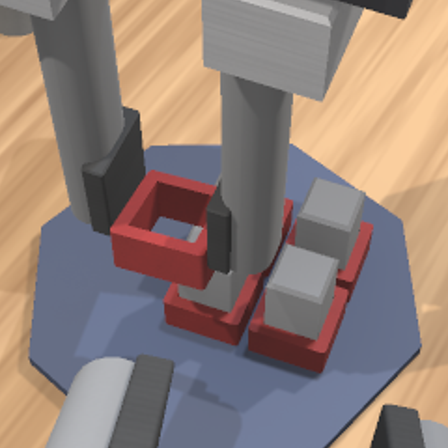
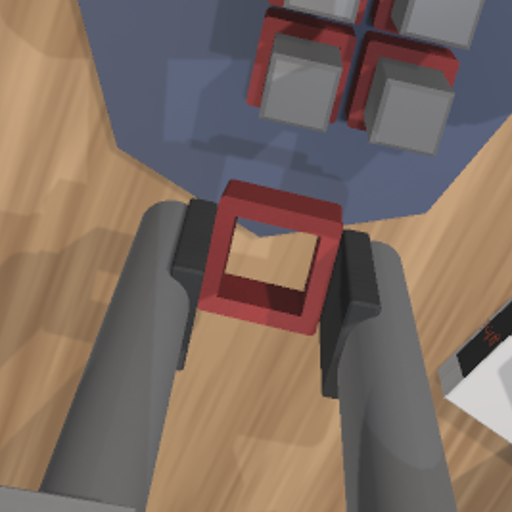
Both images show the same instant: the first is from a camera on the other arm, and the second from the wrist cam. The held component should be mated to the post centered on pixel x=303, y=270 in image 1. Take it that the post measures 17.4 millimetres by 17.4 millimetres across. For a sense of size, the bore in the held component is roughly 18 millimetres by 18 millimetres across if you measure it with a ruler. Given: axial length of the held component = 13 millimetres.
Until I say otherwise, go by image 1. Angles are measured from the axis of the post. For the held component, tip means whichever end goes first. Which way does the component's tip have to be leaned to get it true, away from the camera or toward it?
Away
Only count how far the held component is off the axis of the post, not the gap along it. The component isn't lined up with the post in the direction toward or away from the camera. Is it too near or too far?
Too near
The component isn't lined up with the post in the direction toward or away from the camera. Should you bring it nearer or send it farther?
Farther
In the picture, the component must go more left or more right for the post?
More right
